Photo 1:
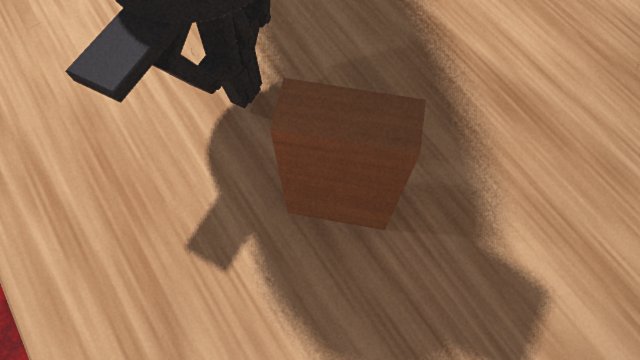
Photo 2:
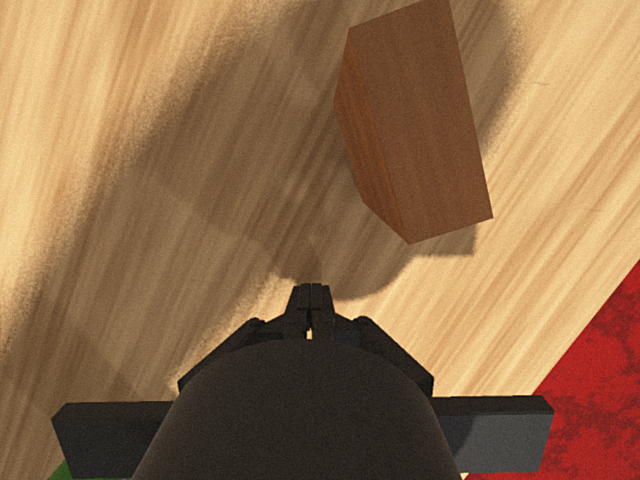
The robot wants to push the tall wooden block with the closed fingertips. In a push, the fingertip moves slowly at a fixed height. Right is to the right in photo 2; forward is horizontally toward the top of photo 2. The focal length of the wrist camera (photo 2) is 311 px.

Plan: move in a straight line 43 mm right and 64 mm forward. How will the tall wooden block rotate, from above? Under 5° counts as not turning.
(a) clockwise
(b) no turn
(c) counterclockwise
c
